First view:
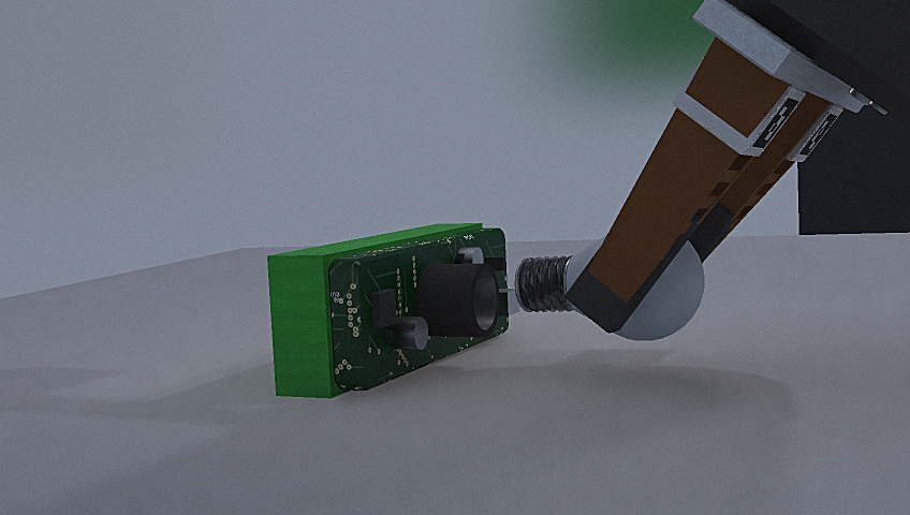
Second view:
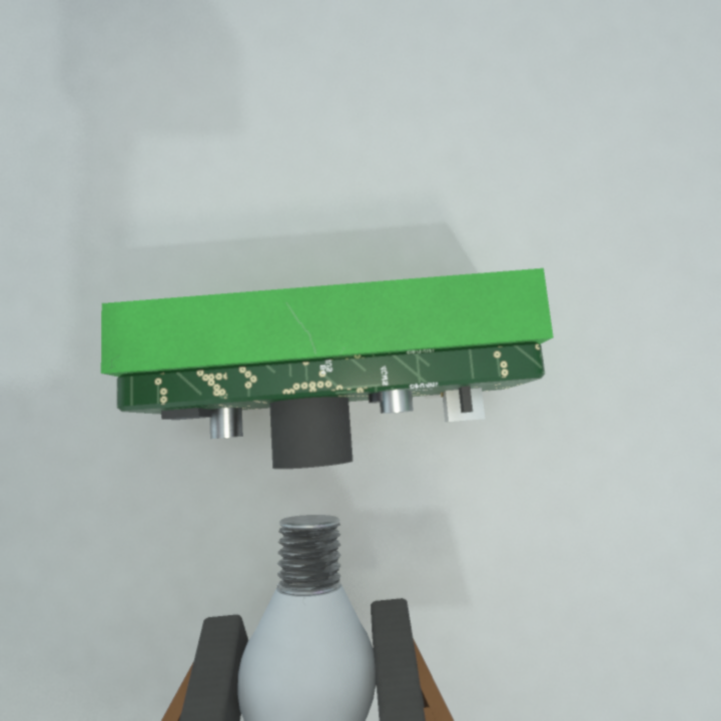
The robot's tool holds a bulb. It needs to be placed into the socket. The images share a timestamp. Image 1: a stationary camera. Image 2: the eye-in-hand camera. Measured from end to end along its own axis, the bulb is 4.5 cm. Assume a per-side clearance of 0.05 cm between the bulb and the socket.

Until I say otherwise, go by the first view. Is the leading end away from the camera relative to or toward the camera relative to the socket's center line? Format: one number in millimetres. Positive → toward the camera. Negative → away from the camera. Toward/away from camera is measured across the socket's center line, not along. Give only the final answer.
1.4
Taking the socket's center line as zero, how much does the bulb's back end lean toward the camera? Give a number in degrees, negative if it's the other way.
4
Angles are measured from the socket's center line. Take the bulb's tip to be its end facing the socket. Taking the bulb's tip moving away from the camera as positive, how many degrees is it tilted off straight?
4°
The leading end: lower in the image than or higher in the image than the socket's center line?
higher
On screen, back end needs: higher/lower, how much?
Lower, 2°
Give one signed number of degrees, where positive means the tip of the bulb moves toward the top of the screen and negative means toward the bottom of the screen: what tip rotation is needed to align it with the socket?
2
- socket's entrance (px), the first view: [485, 300]
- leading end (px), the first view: [525, 285]
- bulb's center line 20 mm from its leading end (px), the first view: [600, 282]
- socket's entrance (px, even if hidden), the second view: [313, 464]
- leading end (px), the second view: [309, 518]
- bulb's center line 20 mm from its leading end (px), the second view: [309, 616]
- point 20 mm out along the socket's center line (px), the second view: [318, 553]
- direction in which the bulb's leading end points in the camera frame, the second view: [-0.02, -0.98, 0.19]
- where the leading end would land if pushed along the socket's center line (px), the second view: [306, 466]
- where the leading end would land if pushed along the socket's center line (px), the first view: [483, 284]
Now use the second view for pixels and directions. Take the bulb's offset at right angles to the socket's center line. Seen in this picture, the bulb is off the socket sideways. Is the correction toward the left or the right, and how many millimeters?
Toward the right, 1.5 mm
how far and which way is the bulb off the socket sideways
1.5 mm left
